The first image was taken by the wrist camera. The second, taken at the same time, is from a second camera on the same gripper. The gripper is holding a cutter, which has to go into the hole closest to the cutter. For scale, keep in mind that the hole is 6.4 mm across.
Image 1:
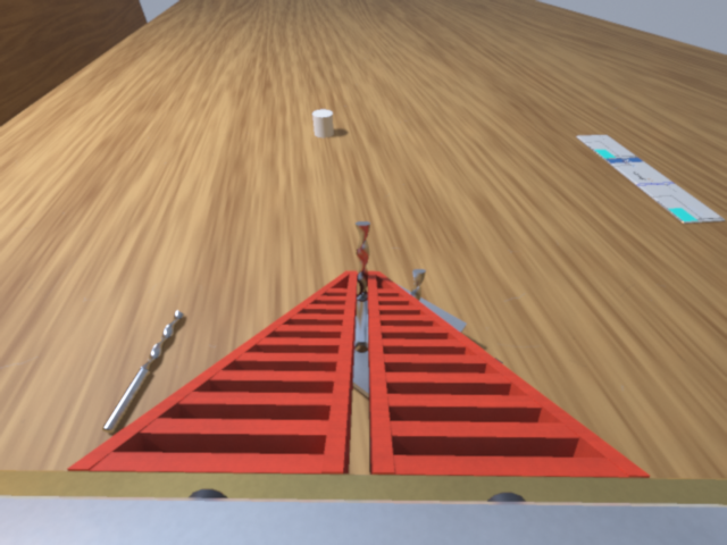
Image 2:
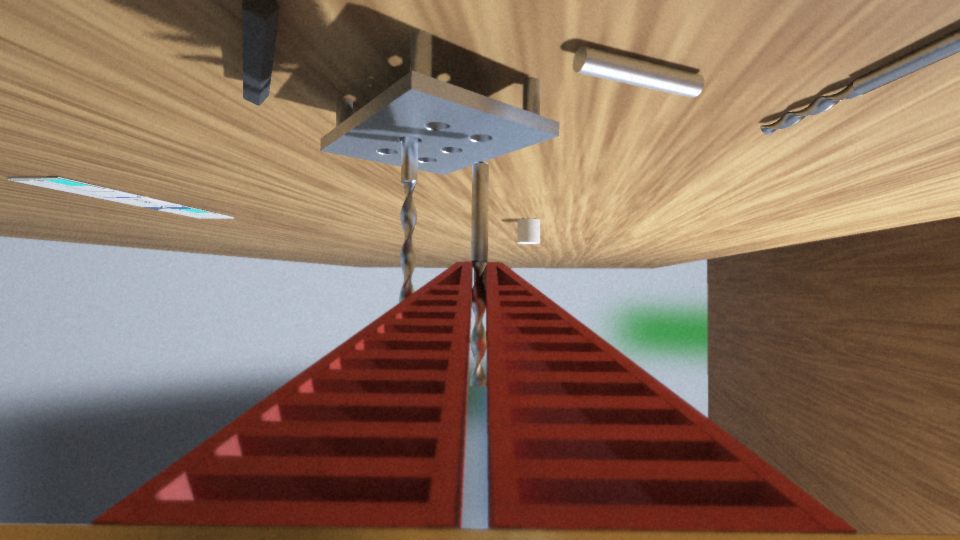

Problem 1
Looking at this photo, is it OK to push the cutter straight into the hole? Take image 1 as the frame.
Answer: Yes. It's lined up and straight, so slide it straight in.
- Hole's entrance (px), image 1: (362, 346)
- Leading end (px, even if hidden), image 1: (362, 337)
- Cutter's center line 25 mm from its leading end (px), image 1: (362, 301)
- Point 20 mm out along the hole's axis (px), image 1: (362, 320)
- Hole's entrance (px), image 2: (480, 138)
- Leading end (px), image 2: (480, 163)
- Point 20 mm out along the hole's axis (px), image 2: (480, 208)
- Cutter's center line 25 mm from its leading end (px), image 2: (479, 251)
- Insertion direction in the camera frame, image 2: [0.01, -1.00, 0.03]
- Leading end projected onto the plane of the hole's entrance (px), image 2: (480, 138)
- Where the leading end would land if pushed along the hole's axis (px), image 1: (362, 346)
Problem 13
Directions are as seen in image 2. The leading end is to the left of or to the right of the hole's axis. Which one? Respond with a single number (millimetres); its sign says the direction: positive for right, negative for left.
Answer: 0.0
